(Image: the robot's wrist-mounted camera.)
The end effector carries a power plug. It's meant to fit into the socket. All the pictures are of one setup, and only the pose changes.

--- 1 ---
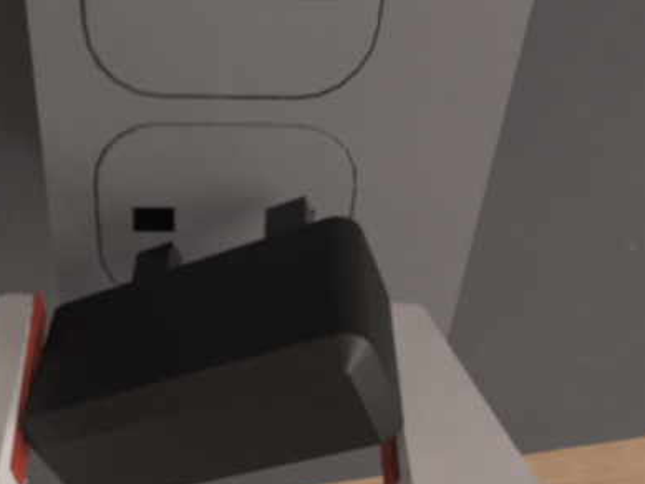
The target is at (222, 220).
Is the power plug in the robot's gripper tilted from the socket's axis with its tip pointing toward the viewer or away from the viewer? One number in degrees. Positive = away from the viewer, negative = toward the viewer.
-5.6

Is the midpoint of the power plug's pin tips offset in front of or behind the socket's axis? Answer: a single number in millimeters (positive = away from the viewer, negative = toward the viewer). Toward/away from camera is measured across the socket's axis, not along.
-0.1

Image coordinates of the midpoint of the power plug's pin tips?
(223, 233)

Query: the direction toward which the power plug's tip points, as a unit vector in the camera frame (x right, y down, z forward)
[0.10, -0.72, 0.69]

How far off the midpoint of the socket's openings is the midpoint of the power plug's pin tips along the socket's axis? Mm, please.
3.9 mm

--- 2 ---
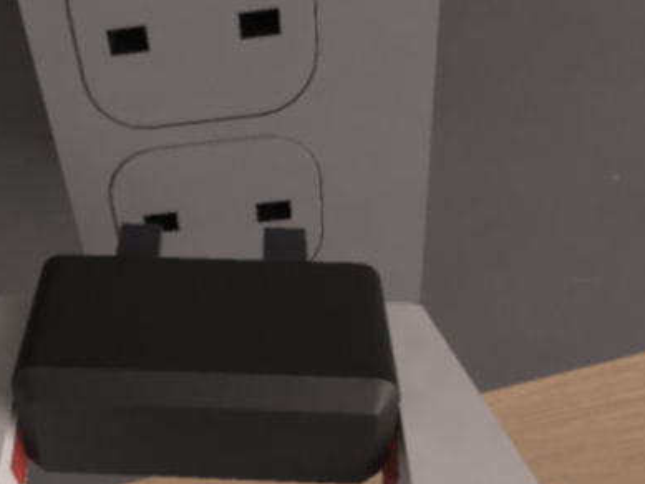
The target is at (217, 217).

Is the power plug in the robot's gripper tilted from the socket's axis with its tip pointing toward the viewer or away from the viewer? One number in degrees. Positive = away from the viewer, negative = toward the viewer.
-1.3

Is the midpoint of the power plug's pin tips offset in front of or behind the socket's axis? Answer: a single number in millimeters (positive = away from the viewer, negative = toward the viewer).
-16.5

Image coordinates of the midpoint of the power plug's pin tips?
(212, 234)

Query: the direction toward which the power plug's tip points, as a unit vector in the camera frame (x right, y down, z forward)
[0.06, -0.71, 0.70]

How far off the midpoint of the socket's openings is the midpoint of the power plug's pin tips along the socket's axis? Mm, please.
30.2 mm

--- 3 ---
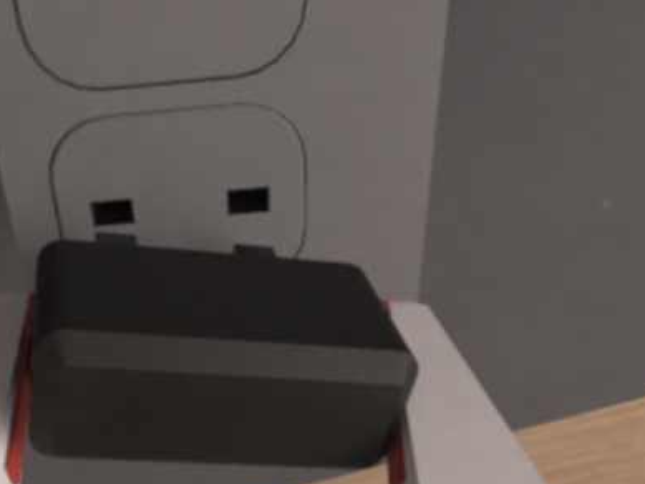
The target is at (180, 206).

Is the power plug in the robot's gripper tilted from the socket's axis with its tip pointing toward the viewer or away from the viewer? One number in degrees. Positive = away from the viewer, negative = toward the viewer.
2.6

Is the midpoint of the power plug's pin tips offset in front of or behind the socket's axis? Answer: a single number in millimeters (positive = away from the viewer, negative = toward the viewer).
3.7

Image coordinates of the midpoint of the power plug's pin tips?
(183, 249)

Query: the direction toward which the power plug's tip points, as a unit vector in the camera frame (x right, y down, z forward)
[-0.11, -0.59, 0.80]

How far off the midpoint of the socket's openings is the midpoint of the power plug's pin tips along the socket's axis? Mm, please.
7.0 mm

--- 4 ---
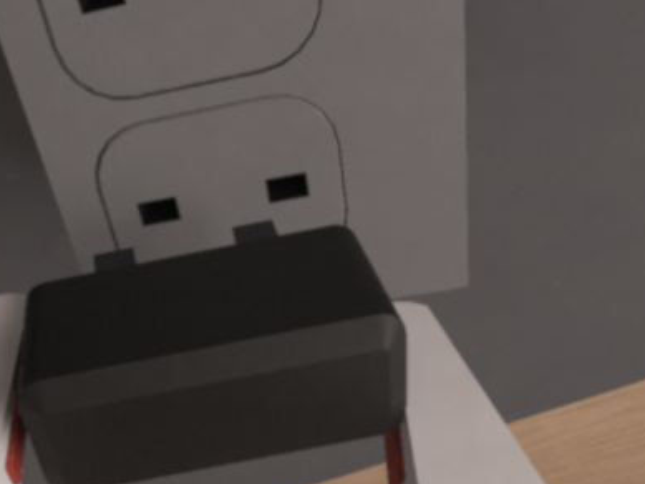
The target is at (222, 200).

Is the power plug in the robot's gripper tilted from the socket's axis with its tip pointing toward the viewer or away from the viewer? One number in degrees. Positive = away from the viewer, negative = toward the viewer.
2.7

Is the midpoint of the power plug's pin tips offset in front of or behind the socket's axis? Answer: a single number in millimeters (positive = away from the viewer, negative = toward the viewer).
1.0

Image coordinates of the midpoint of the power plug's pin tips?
(184, 246)

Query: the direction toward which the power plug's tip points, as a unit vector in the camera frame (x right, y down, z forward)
[-0.09, -0.61, 0.79]

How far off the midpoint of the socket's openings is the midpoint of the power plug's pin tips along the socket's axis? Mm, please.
13.5 mm

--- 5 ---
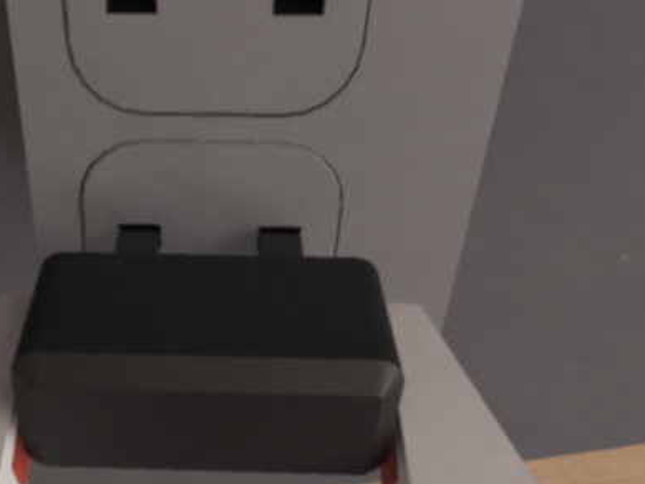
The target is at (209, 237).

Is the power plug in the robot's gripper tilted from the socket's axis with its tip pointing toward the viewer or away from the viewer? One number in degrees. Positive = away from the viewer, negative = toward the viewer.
0.0

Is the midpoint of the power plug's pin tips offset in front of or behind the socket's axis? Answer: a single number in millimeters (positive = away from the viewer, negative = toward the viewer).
0.0

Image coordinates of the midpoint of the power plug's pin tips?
(209, 242)

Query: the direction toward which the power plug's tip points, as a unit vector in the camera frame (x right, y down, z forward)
[0.04, -0.65, 0.76]

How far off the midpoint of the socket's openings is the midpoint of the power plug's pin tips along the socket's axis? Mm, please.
1.4 mm

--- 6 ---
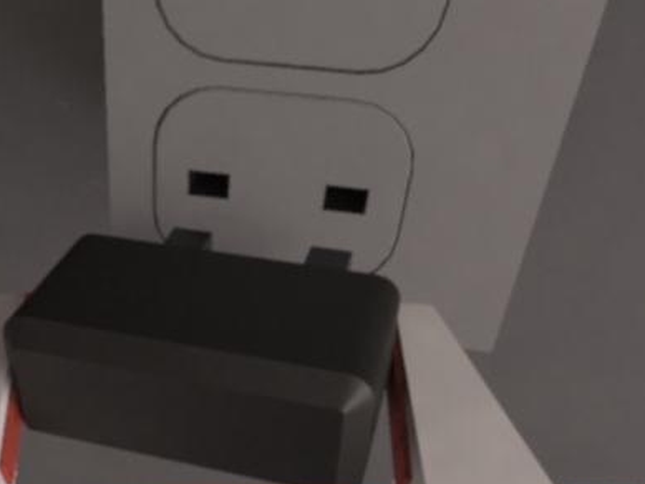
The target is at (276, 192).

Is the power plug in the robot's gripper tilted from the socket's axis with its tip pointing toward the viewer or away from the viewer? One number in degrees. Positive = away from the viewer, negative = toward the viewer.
0.7

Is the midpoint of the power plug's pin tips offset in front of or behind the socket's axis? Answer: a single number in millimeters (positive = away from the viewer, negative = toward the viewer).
5.4

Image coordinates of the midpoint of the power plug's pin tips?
(261, 248)

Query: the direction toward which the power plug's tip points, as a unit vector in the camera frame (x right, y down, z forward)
[0.33, -0.59, 0.74]

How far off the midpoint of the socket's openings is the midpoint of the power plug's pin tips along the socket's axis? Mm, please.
8.9 mm

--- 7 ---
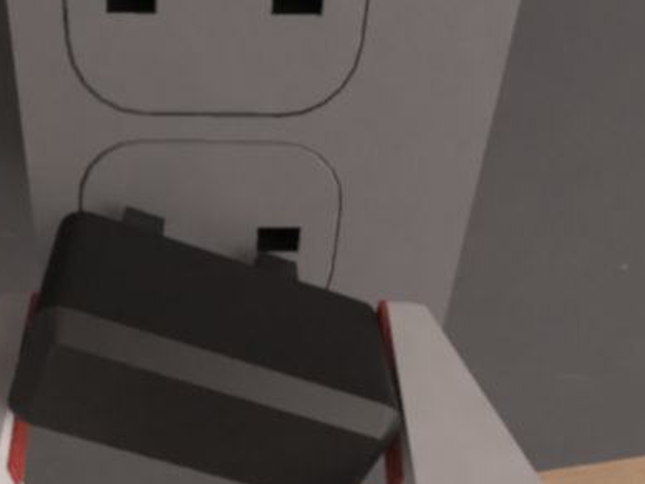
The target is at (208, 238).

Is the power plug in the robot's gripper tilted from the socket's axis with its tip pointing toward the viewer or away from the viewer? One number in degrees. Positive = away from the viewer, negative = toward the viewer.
-0.8

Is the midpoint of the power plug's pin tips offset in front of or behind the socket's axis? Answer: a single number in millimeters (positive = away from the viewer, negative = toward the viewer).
0.1

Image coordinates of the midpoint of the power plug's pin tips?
(208, 243)

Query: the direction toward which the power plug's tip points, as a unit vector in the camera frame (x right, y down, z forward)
[0.04, -0.64, 0.77]

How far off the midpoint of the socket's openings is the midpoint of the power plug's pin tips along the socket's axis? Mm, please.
1.4 mm
